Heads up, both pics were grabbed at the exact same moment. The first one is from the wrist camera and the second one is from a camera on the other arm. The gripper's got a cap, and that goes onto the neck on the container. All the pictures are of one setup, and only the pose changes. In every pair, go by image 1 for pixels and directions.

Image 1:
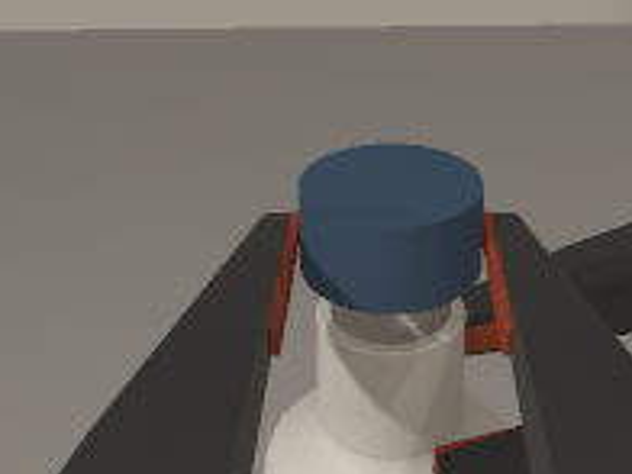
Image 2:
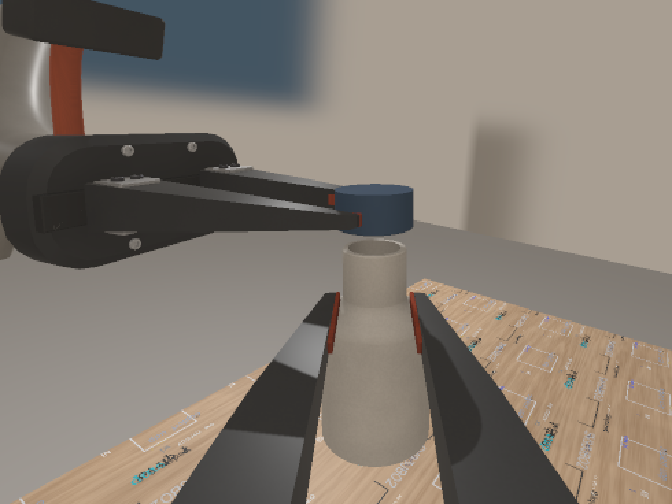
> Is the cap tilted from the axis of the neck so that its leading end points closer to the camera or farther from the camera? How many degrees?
0°
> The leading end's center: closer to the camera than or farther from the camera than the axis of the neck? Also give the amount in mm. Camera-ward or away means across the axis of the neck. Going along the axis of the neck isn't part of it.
0.0 mm
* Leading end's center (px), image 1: (390, 262)
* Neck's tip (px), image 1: (390, 307)
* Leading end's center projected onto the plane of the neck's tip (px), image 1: (390, 307)

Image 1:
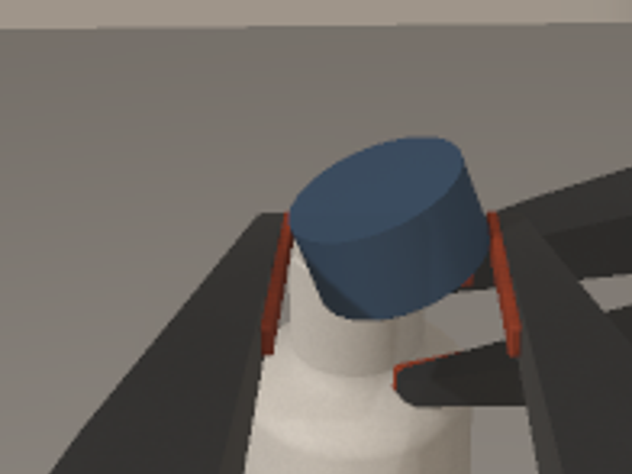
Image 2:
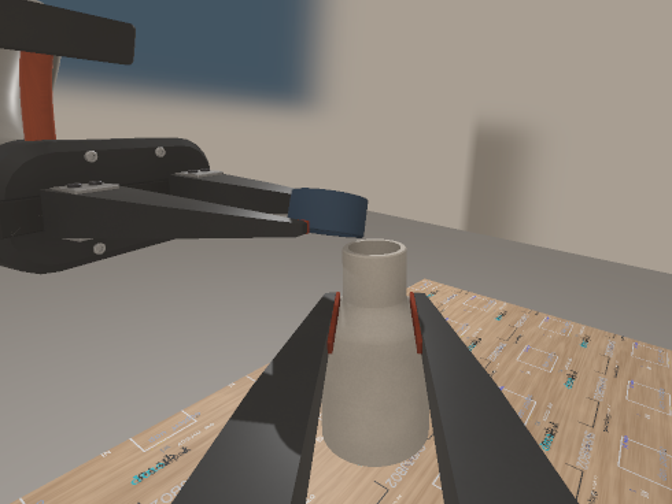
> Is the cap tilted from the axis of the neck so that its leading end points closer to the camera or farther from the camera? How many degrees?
1° farther
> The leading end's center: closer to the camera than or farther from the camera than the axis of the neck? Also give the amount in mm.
16.1 mm closer
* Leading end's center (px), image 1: (404, 260)
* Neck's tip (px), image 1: (356, 240)
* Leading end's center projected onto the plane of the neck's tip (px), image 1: (404, 292)

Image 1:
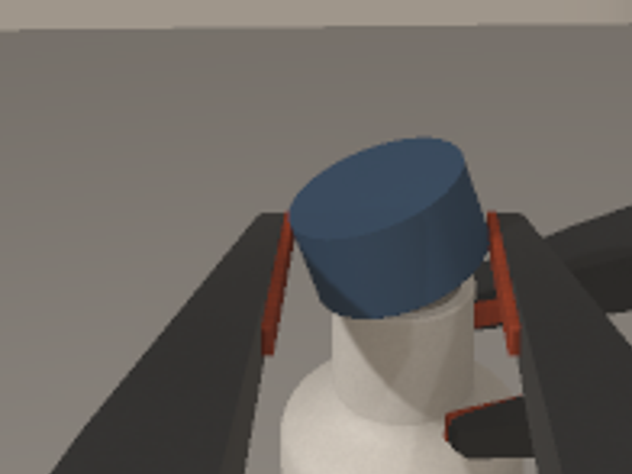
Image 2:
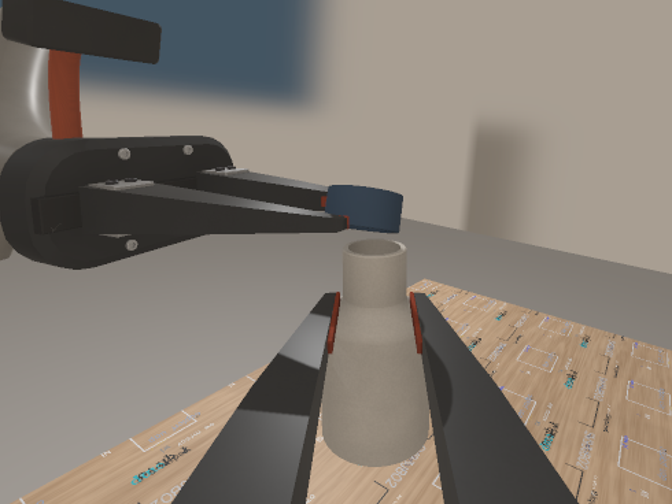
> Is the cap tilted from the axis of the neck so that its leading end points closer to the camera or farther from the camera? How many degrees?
1° farther
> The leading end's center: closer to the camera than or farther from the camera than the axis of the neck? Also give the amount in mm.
5.4 mm closer
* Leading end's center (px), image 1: (403, 261)
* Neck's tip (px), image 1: (403, 278)
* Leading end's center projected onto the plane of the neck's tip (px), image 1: (403, 297)

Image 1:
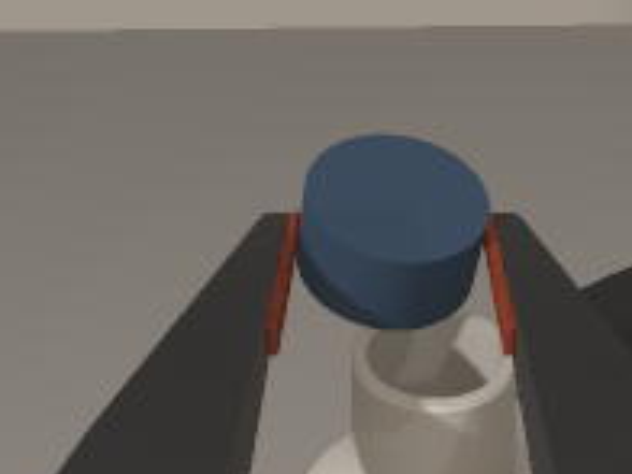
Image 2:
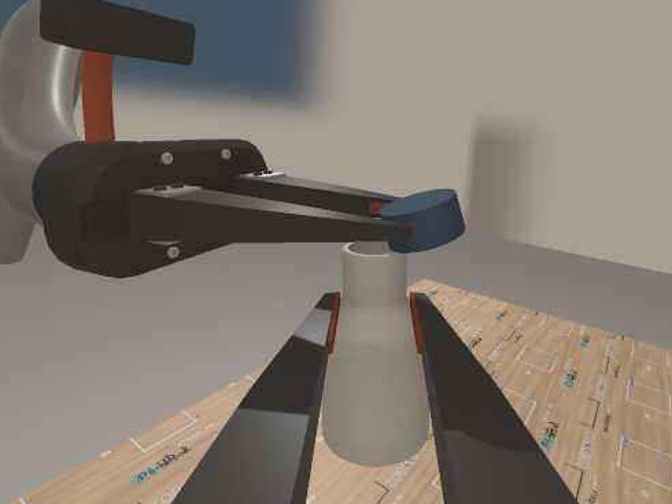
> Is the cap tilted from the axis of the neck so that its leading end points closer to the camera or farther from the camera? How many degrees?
14° farther
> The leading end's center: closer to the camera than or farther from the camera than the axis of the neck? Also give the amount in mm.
17.7 mm farther
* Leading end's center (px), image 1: (385, 260)
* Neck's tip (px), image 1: (434, 352)
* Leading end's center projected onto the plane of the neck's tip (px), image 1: (385, 283)

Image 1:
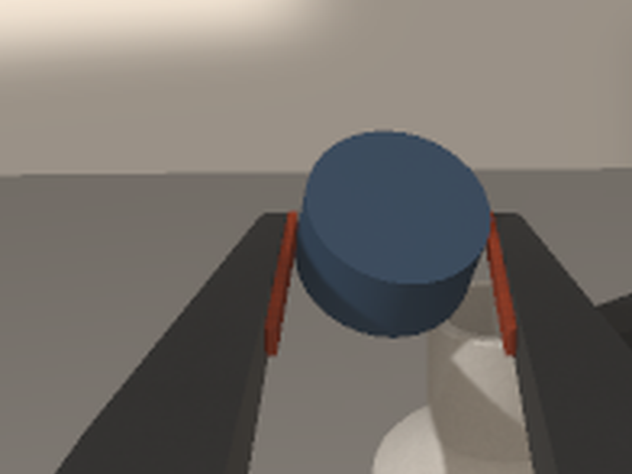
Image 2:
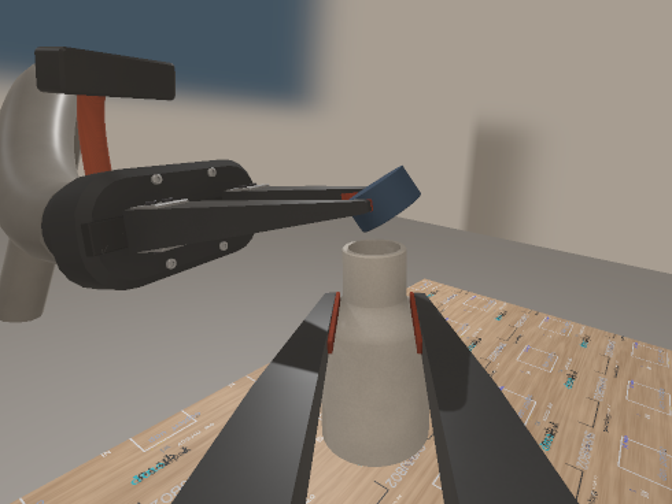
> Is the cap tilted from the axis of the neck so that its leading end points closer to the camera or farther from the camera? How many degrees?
31° farther
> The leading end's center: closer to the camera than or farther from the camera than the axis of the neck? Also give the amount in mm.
2.1 mm closer
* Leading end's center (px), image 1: (383, 257)
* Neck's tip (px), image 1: (500, 309)
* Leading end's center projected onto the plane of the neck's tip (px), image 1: (383, 312)
